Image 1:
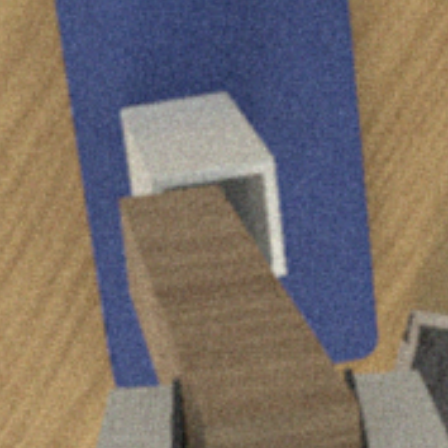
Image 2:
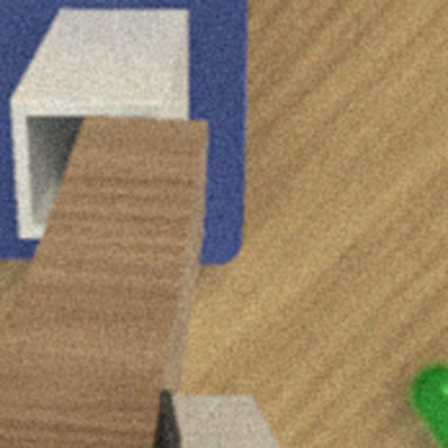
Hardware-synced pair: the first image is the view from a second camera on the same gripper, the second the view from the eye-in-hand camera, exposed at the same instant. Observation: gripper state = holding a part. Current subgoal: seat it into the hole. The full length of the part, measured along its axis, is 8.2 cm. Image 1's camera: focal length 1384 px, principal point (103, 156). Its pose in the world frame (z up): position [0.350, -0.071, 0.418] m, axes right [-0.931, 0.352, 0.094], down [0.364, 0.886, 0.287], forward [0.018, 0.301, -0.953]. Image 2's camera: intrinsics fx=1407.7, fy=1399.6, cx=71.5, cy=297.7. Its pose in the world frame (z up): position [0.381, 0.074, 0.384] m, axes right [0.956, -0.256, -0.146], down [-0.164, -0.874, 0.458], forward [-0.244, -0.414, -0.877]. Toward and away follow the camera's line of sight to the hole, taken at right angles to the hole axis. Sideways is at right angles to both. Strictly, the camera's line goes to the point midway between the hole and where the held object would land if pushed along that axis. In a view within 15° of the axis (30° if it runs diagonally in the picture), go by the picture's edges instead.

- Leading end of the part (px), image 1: (173, 238)
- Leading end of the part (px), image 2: (145, 173)
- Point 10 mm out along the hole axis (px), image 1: (230, 250)
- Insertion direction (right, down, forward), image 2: [0.15, -0.46, 0.88]
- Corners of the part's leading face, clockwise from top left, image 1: (119, 198), (217, 184), (226, 278), (129, 292)
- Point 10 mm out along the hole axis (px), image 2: (78, 203)
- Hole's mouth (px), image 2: (88, 173)
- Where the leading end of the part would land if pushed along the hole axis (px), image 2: (146, 171)
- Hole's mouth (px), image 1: (219, 227)
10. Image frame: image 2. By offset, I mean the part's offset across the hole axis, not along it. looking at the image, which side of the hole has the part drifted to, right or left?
right
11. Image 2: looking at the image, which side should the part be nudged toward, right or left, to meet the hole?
left
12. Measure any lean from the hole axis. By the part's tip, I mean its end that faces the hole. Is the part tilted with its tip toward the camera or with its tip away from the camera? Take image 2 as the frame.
It's tilted 3° with its tip toward the camera.
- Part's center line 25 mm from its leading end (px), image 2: (123, 264)
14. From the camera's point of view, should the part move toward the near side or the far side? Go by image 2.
Toward the far side.
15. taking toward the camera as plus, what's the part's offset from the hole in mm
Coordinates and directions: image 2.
+2.6 mm
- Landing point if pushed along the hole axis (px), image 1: (172, 237)
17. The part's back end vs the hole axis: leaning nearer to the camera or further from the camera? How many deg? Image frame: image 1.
Nearer, 2 degrees
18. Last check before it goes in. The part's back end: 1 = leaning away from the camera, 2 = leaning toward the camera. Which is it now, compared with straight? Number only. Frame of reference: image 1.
2
